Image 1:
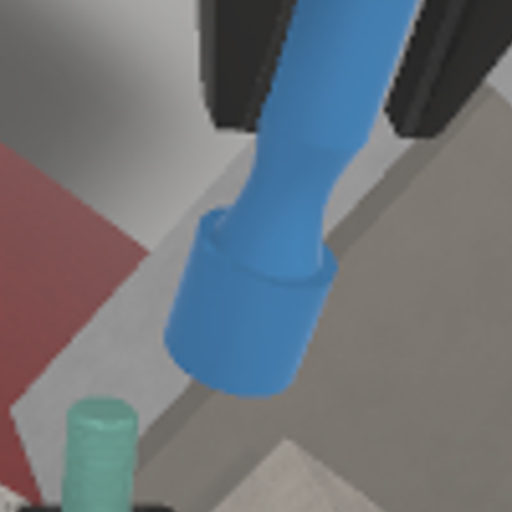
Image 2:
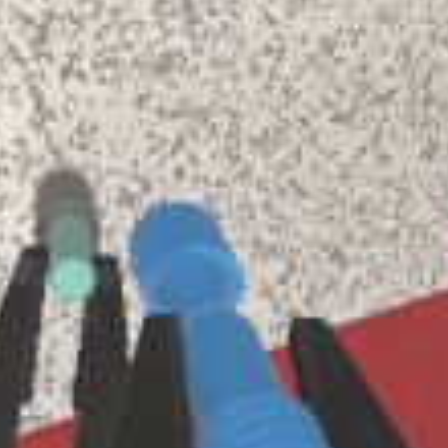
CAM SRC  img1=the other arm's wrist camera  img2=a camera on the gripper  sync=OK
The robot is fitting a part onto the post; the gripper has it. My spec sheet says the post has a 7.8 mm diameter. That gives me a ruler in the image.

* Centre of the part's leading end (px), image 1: (229, 354)
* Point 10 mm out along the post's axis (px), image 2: (74, 295)
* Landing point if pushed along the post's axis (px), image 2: (172, 240)
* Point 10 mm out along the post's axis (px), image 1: (111, 322)
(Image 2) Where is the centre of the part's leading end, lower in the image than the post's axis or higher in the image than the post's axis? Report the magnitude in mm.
Higher, 7 mm
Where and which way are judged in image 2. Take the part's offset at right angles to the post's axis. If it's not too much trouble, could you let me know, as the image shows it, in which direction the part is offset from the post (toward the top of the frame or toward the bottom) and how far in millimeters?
Toward the top of the frame, 7 mm
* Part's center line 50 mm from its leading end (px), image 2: (249, 428)
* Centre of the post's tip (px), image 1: (103, 408)
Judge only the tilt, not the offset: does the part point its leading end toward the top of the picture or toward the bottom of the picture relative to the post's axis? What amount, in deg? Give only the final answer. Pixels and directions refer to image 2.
Up, 16°
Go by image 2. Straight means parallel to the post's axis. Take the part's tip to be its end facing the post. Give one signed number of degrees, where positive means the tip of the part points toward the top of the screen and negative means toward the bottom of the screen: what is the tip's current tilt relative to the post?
16
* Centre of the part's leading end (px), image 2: (174, 244)
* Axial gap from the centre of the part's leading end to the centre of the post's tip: 3 mm
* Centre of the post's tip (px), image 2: (72, 280)
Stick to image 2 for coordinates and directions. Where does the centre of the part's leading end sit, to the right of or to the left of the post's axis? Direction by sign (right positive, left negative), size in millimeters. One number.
17
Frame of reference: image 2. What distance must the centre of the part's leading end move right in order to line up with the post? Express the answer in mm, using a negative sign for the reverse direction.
-17
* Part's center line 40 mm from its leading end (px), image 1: (338, 41)
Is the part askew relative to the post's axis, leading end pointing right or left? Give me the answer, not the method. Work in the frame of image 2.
Left
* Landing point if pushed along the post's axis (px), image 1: (226, 378)
